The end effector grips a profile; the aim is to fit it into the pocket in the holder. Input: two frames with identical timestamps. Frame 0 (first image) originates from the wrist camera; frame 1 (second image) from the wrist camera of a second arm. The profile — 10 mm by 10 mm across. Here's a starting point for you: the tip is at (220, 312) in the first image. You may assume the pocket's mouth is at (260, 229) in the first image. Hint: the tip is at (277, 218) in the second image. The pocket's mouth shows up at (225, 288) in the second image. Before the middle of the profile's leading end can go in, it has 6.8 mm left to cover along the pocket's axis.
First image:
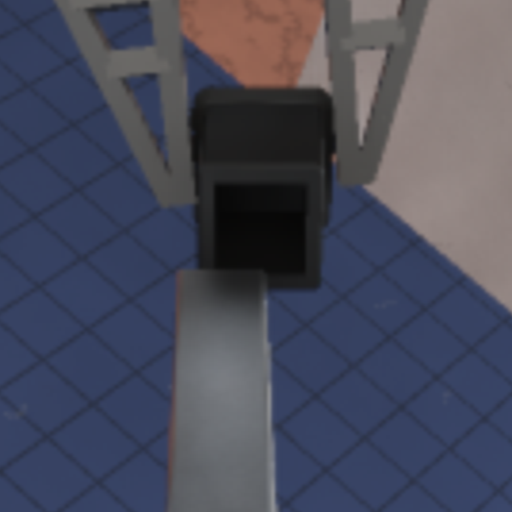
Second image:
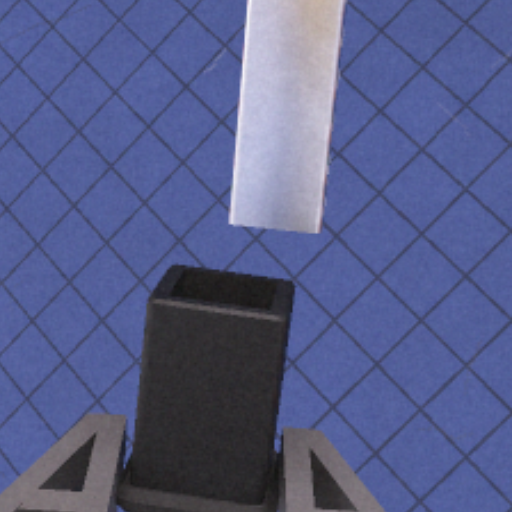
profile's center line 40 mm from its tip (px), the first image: (220, 479)
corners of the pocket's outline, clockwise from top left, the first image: (213, 182), (307, 183), (304, 275), (214, 274)
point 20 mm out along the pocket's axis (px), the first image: (257, 300)
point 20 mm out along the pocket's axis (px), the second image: (247, 103)
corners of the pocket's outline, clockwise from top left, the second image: (184, 269), (278, 282), (270, 310), (168, 295)
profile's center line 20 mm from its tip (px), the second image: (295, 38)
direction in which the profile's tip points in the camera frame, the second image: [-0.08, 0.96, 0.25]
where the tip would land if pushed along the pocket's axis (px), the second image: (270, 277)
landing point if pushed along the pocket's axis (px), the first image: (222, 288)

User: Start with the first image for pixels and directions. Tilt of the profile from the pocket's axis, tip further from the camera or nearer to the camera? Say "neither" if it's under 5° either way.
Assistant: neither

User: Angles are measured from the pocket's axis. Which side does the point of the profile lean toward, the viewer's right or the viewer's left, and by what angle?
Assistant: The viewer's left, 2°

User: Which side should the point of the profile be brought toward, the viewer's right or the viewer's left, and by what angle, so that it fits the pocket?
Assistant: The viewer's right, 2°

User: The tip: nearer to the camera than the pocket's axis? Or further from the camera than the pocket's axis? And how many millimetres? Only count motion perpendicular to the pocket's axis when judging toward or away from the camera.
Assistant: further, 7.1 mm

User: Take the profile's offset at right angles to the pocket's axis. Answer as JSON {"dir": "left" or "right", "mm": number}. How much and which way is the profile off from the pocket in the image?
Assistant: {"dir": "left", "mm": 3.9}
